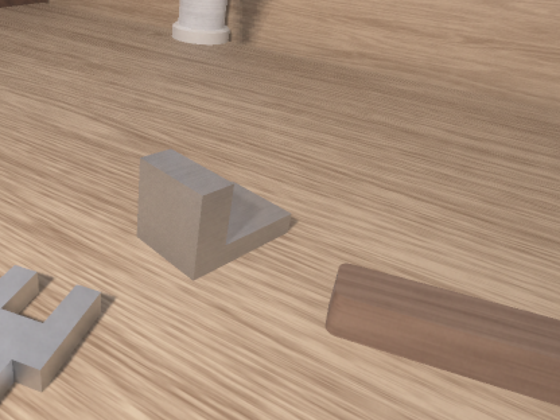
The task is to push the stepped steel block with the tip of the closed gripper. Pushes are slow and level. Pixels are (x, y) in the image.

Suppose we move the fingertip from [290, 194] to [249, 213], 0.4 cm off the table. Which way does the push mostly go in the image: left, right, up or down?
left

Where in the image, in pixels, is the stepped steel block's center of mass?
[202, 215]

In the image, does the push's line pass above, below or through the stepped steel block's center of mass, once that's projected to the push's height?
Through it

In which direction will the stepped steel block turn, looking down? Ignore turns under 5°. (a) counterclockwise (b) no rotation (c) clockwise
b
